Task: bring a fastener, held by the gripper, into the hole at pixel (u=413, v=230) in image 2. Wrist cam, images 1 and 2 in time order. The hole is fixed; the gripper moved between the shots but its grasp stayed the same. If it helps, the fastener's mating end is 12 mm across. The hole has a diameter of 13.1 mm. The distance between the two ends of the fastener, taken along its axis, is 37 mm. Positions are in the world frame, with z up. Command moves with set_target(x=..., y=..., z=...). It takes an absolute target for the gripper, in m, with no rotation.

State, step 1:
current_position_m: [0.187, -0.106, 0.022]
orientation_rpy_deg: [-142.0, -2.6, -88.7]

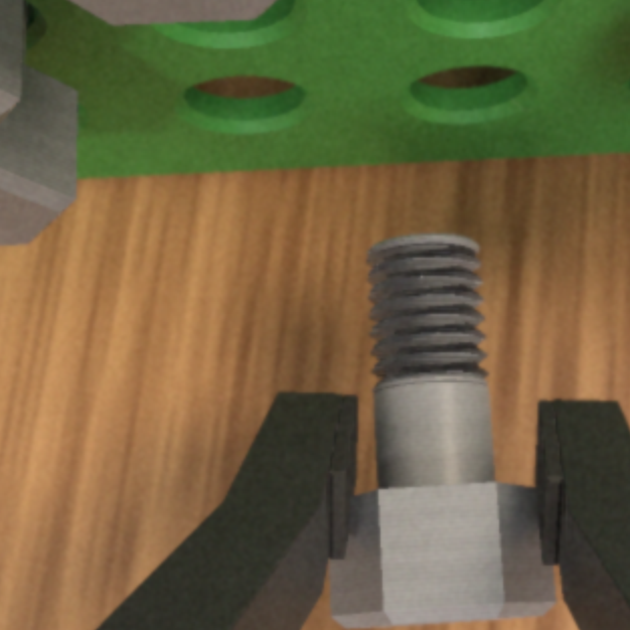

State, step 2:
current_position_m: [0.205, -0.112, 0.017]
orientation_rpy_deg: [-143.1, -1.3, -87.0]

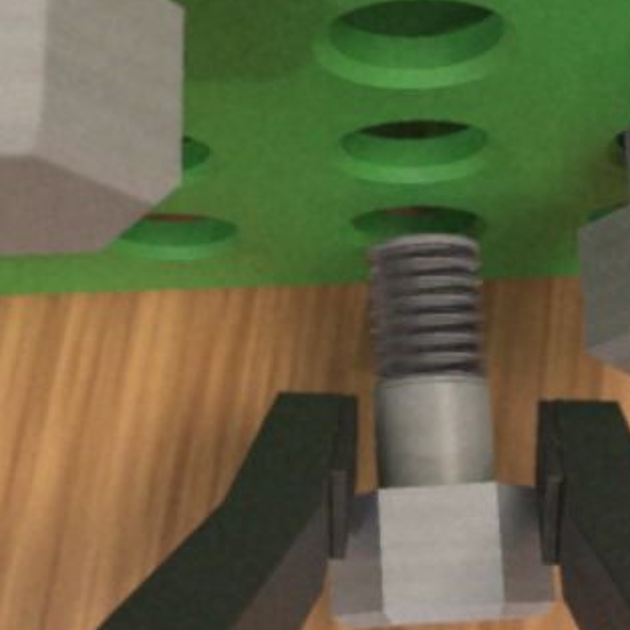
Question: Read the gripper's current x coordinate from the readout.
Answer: 0.205

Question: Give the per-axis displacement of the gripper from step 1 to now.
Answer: [0.018, -0.006, -0.005]

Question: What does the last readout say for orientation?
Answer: [-143.1, -1.3, -87.0]

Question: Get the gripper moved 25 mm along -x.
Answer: set_target(x=0.180, y=-0.112, z=0.017)
